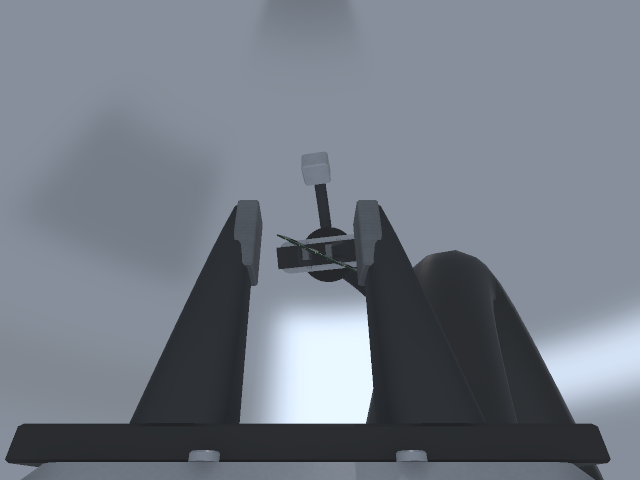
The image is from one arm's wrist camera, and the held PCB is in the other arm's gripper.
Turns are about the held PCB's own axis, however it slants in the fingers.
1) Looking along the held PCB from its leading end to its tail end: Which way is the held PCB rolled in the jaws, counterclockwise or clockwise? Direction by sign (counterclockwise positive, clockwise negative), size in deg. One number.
-31
